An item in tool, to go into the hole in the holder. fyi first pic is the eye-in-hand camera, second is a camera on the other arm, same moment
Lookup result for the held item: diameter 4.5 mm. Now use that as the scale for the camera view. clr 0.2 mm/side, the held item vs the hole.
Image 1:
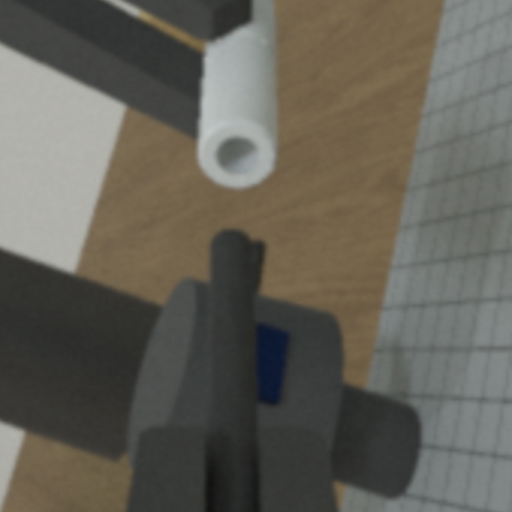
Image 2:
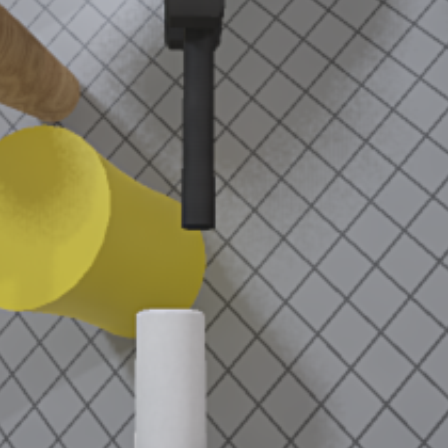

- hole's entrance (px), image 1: (237, 155)
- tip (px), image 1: (231, 246)
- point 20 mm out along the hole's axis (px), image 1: (234, 279)
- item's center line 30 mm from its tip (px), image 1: (232, 491)
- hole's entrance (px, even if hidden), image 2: (170, 312)
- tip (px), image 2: (197, 227)
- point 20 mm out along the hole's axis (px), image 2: (170, 156)
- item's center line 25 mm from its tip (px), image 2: (199, 50)
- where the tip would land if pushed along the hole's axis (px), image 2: (199, 311)
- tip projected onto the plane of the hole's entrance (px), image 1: (233, 184)
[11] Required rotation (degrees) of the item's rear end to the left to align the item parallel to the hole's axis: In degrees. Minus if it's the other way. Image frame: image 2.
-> 1.2
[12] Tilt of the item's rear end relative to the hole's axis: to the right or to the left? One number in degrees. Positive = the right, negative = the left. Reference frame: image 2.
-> 1.2
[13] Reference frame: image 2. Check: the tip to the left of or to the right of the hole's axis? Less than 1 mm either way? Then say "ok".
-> right
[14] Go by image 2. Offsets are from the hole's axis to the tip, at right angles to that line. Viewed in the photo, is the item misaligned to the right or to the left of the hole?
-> Right
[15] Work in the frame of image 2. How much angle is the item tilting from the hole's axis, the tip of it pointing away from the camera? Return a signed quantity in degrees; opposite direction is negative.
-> -1.3
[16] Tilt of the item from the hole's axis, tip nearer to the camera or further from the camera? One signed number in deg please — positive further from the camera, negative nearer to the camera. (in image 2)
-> -1.3
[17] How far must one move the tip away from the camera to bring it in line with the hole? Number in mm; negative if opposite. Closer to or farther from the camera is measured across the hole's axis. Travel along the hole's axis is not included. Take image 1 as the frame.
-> -3.6
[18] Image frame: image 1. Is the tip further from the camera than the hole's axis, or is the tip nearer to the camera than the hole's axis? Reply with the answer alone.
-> further
